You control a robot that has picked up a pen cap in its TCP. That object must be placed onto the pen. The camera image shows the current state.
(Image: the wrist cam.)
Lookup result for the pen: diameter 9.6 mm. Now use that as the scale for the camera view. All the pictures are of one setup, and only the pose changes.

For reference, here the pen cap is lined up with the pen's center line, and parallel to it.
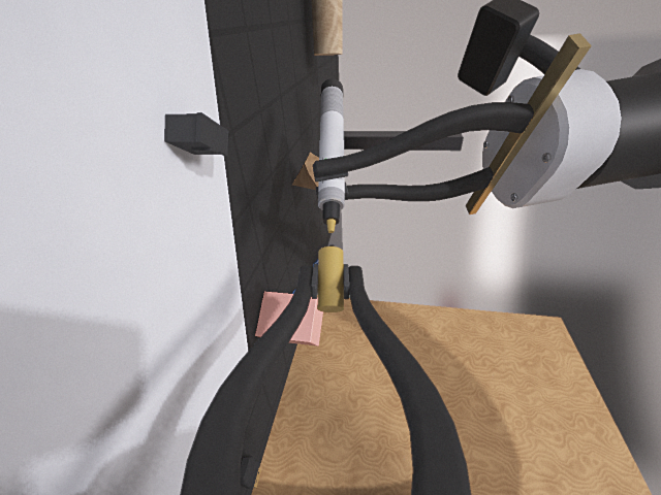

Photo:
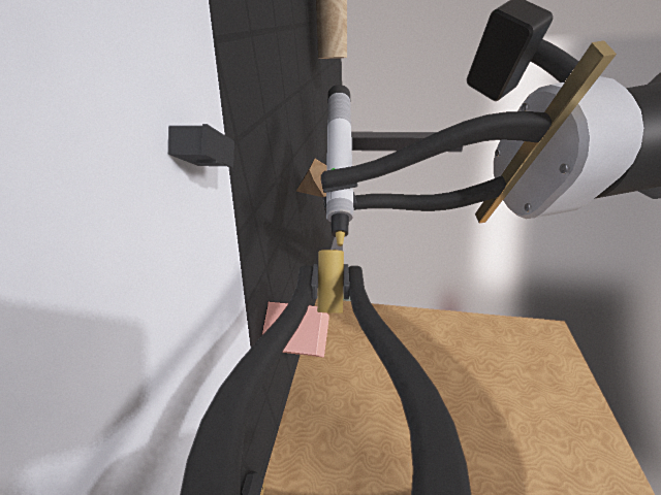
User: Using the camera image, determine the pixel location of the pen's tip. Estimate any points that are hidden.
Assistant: (340, 245)

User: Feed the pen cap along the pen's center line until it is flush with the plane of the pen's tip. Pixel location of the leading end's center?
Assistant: (331, 244)

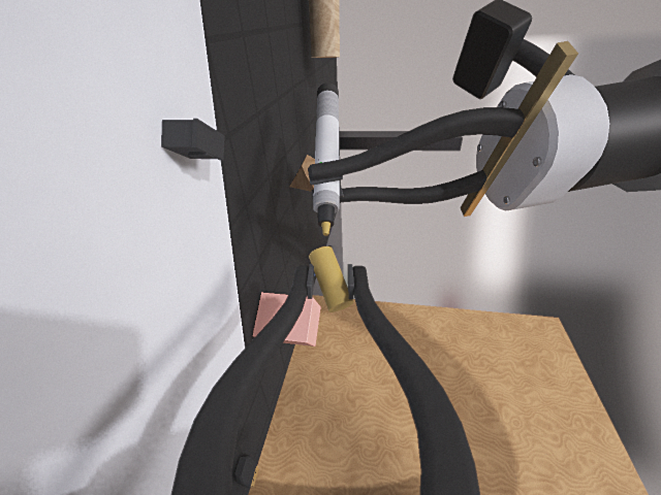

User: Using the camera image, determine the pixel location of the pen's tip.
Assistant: (325, 234)

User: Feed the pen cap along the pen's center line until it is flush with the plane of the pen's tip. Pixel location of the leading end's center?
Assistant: (321, 231)
